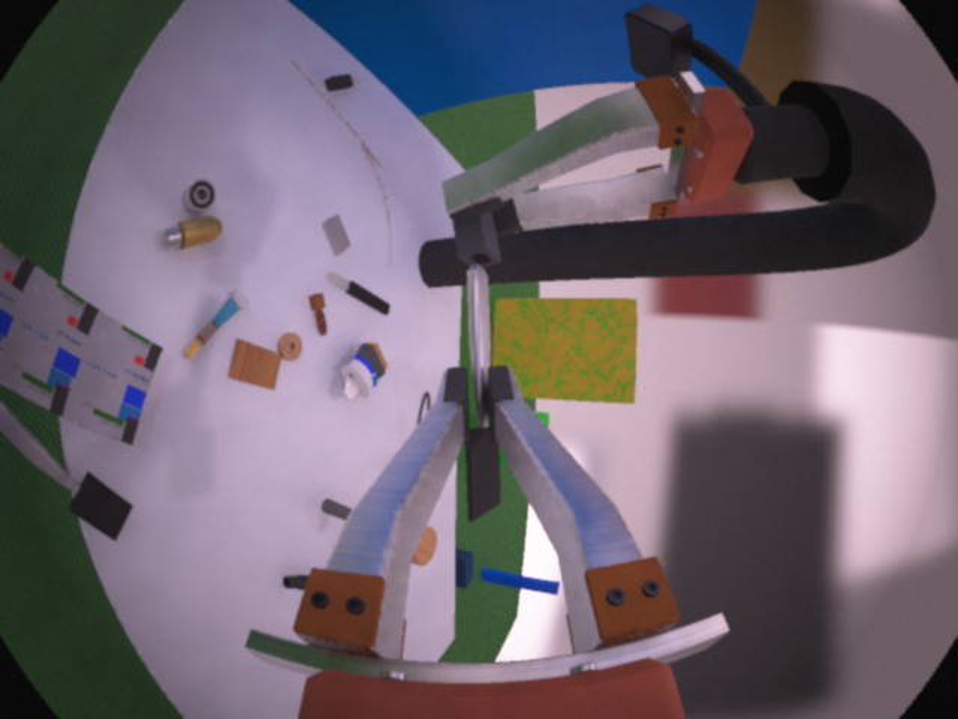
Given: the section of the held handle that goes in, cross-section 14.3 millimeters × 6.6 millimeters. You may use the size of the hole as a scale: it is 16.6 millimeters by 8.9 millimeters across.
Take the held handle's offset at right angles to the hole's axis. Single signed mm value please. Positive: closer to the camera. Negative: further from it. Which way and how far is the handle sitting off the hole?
6
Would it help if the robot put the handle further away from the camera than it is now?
Yes
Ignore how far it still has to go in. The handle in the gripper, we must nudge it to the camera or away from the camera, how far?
Away from the camera, 6 mm.
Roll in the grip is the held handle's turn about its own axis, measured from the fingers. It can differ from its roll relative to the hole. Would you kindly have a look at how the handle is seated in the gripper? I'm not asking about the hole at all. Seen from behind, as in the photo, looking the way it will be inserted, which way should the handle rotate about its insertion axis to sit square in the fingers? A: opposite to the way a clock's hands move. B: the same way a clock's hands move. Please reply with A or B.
B
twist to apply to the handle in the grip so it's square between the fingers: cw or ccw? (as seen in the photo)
cw
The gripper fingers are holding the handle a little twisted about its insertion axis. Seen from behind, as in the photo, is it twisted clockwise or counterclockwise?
Counterclockwise
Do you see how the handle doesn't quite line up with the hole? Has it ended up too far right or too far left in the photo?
It's ended up too far left.
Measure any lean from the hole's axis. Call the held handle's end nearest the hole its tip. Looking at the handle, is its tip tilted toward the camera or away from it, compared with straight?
away
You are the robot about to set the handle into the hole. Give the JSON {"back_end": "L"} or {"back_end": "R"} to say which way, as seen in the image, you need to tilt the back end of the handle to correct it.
{"back_end": "R"}
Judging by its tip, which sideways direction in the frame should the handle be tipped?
Left
